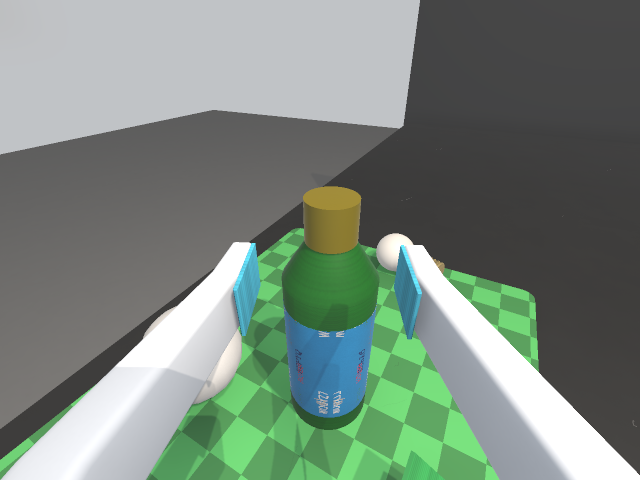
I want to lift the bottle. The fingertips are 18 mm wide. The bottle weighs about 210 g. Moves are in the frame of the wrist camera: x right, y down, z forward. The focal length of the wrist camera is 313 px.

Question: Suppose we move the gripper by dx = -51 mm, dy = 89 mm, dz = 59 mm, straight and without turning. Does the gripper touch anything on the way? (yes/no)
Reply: no

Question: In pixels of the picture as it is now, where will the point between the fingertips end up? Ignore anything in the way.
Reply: [228, 423]
